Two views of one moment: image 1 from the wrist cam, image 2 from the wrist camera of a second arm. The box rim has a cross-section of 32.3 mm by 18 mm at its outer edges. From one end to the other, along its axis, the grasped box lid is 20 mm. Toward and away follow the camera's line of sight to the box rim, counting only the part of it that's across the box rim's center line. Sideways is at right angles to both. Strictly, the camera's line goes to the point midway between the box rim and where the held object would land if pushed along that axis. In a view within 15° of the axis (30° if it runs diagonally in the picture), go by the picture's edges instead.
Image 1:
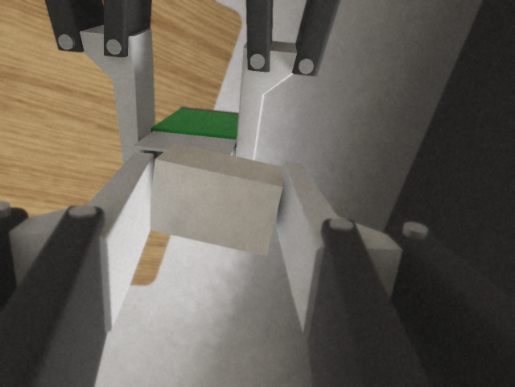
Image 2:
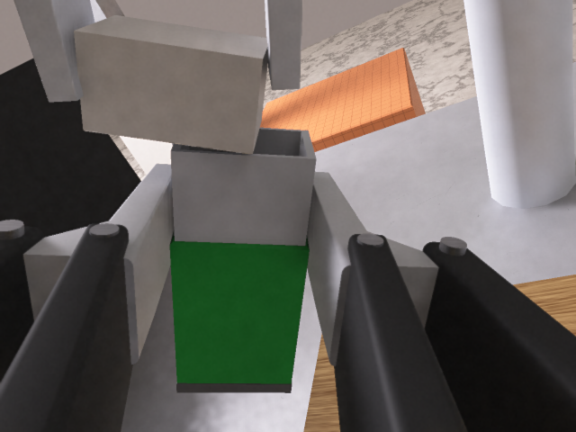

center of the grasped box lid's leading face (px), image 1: (224, 186)
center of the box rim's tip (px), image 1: (180, 176)
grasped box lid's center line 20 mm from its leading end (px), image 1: (212, 208)
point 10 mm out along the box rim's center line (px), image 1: (173, 186)
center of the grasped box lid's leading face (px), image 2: (180, 125)
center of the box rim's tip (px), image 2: (245, 139)
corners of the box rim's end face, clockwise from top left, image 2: (181, 122), (308, 130), (316, 159), (170, 151)
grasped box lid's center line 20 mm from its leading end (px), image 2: (182, 36)
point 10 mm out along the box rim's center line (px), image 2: (246, 98)
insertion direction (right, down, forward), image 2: [-0.09, 0.85, 0.51]
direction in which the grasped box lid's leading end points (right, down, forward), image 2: [-0.14, 0.85, 0.51]
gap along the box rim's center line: 2.1 mm
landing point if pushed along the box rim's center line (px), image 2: (181, 134)
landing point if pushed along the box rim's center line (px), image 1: (225, 184)
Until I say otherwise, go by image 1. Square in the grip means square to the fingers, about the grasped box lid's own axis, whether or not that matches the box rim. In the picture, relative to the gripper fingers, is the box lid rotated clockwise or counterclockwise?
It's rotated clockwise.
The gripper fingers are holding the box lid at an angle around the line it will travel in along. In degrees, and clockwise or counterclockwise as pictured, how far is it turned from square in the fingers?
6 degrees, clockwise
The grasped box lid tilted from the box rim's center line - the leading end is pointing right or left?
right
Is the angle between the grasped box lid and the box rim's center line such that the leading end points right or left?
right
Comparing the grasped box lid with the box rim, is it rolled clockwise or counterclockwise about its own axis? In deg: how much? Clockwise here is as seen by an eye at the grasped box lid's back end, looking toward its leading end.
clockwise, 6°
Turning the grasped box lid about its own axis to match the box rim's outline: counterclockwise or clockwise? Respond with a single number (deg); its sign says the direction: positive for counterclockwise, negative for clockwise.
6
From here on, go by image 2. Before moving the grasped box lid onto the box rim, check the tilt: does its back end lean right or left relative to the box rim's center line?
right
